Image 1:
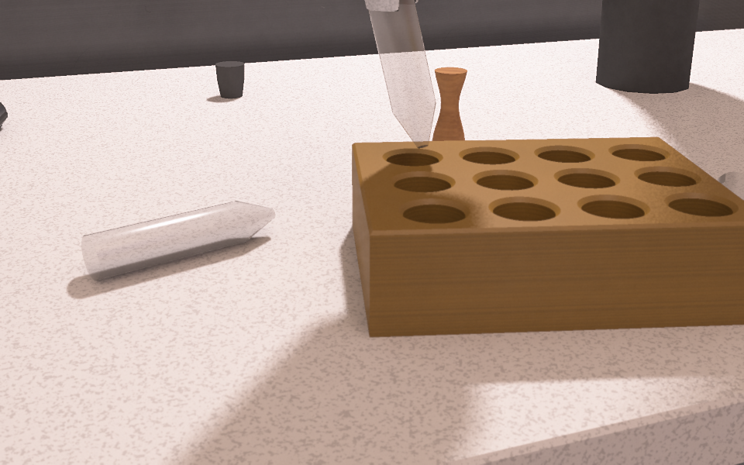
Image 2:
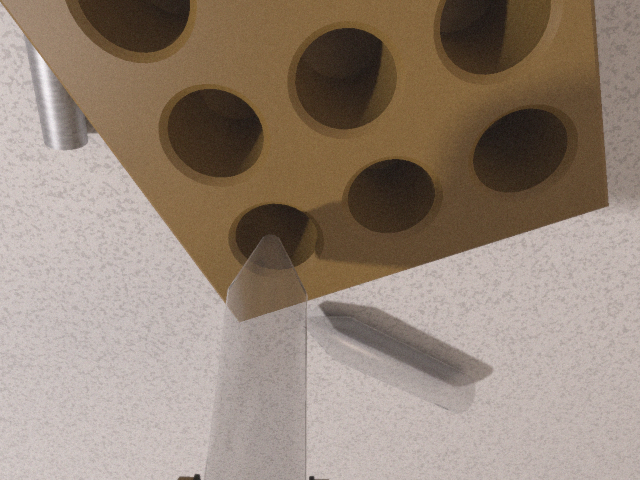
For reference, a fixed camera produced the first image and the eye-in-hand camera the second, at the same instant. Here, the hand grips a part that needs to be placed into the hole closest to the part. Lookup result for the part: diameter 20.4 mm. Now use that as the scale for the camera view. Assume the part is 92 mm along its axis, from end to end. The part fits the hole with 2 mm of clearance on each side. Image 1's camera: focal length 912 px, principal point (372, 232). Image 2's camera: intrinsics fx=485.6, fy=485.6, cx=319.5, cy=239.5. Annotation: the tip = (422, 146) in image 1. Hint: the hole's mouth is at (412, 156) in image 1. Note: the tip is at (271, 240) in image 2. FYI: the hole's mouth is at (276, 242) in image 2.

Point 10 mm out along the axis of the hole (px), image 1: (413, 135)
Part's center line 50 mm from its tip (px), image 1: (398, 38)
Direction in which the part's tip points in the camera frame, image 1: [0.23, 0.93, 0.29]
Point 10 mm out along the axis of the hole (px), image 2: (274, 263)
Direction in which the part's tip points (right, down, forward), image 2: [-0.01, -0.78, 0.63]
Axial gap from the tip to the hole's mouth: 5 mm
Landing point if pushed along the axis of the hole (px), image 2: (272, 229)
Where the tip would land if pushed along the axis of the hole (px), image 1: (422, 157)
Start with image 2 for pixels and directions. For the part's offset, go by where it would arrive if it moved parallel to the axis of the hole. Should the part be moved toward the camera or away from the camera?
away from the camera
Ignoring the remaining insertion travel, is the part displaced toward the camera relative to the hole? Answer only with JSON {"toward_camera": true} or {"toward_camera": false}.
{"toward_camera": true}
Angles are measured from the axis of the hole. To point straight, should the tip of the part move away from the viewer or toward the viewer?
away
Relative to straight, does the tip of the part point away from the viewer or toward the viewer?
toward
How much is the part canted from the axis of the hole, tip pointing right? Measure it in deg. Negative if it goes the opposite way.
-2.0
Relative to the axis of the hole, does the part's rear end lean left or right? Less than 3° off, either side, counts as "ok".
ok
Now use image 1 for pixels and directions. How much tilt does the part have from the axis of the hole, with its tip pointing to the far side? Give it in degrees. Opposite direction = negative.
-3.7
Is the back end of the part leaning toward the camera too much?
No
